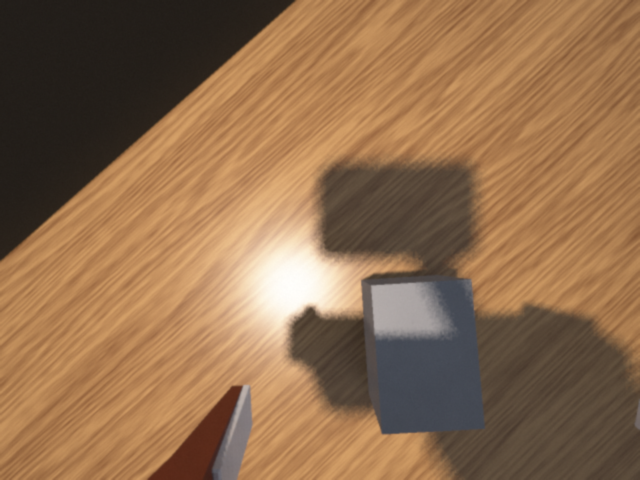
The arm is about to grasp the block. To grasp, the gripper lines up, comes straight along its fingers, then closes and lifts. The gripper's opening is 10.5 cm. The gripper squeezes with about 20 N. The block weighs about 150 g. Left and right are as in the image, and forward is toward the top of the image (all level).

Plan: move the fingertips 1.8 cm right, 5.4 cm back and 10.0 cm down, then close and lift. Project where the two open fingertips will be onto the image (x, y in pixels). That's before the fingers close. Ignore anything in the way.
[321, 431] and [514, 431]

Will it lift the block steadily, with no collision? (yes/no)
no

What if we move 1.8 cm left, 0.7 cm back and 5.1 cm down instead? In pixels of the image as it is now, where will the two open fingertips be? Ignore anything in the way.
[234, 372] and [486, 372]

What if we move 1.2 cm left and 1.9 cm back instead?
[206, 474] and [595, 475]

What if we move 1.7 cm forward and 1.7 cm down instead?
[263, 329] and [587, 327]
